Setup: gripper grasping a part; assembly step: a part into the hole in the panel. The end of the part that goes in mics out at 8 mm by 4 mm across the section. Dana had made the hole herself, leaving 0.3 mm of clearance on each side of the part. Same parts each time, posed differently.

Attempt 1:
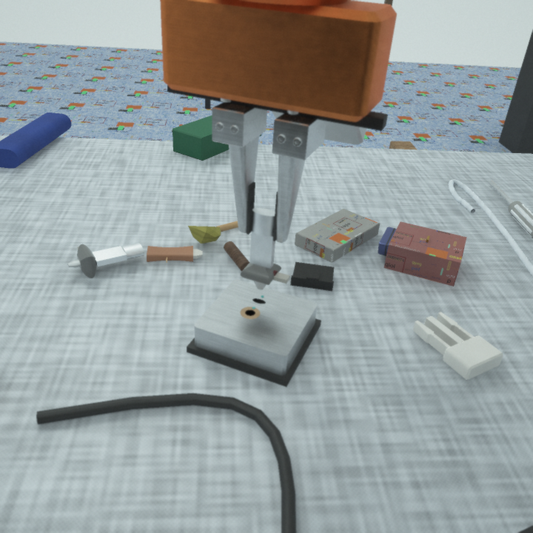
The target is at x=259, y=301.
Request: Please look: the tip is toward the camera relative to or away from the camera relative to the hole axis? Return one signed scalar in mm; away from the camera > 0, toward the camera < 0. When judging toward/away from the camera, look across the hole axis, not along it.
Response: 0.0
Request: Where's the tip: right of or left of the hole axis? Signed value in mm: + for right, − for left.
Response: 0.0

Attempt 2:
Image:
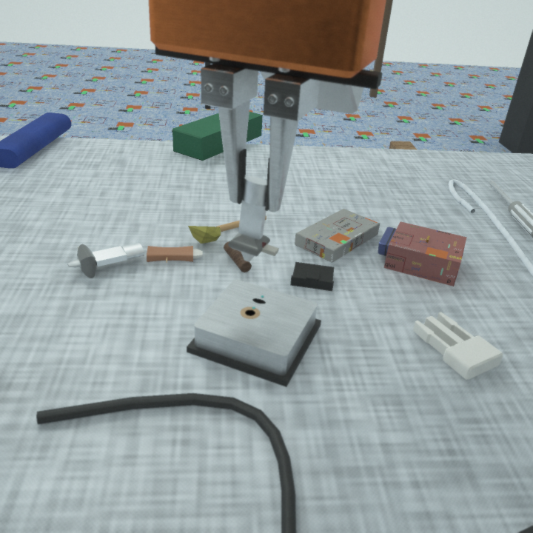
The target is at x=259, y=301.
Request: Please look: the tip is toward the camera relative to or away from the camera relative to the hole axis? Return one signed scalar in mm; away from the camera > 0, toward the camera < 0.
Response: 2.8
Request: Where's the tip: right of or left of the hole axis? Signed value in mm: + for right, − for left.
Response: -8.6

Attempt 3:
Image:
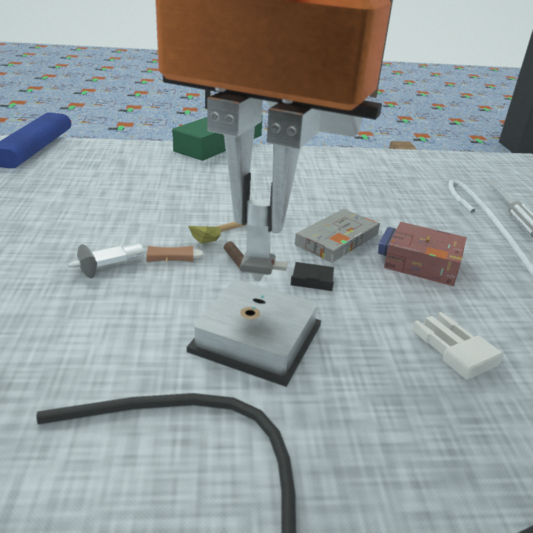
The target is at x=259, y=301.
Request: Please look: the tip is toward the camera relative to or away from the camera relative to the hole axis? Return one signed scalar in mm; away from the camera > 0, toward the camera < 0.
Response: 3.0
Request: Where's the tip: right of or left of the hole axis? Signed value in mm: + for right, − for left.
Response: -1.8

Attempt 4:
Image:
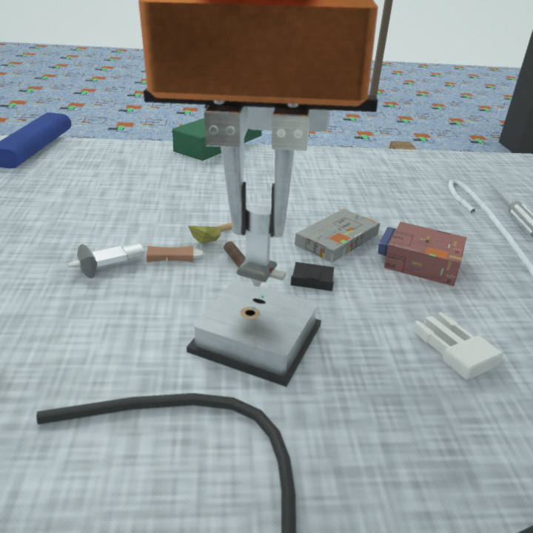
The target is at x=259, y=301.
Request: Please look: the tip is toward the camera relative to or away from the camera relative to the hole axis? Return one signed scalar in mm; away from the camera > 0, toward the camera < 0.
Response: 0.9
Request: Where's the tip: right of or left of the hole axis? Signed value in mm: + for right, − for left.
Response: -2.2

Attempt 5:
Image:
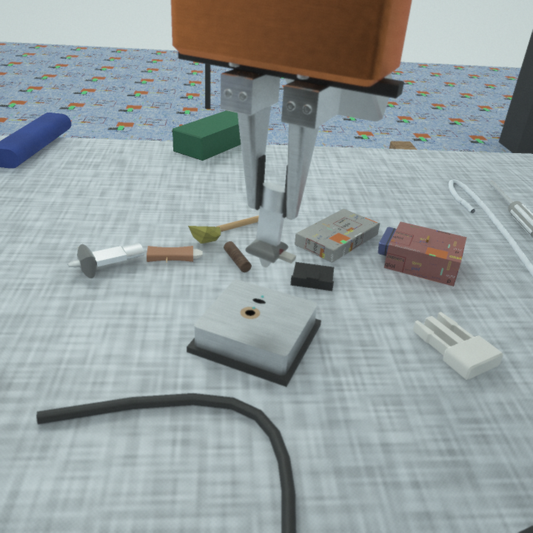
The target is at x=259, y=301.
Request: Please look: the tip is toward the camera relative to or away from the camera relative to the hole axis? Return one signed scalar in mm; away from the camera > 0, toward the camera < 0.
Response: -0.6
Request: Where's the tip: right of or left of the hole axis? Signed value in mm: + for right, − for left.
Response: 1.8

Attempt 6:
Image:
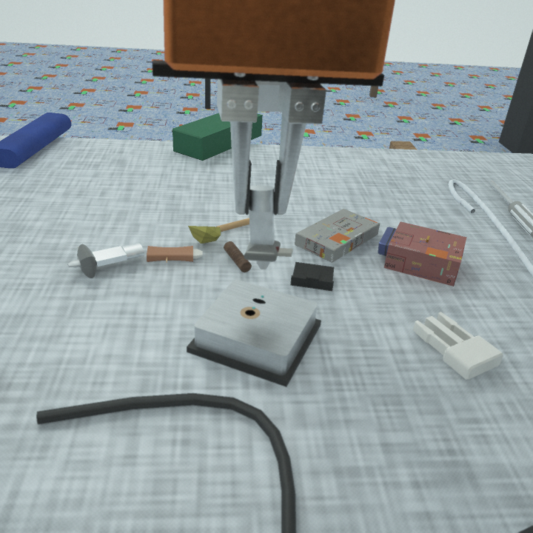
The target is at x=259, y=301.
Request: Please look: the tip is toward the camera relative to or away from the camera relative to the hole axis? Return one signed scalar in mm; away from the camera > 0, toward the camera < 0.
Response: 3.4
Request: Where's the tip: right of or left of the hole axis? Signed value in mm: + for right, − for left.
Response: 1.2

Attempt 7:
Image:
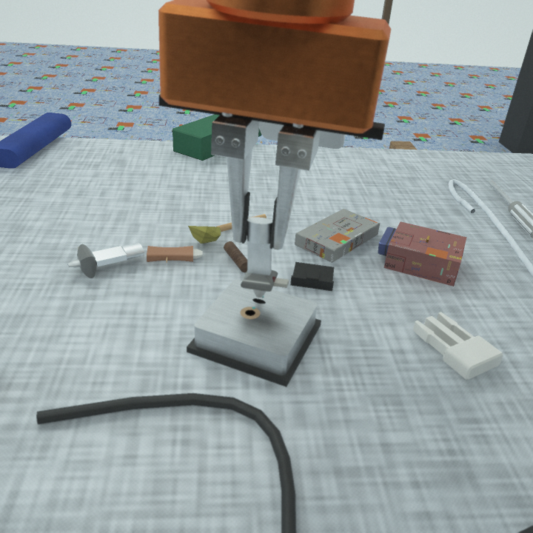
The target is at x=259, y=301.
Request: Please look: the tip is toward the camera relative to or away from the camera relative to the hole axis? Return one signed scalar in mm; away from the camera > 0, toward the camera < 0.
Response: 0.0
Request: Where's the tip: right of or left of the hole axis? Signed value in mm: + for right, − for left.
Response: 0.0
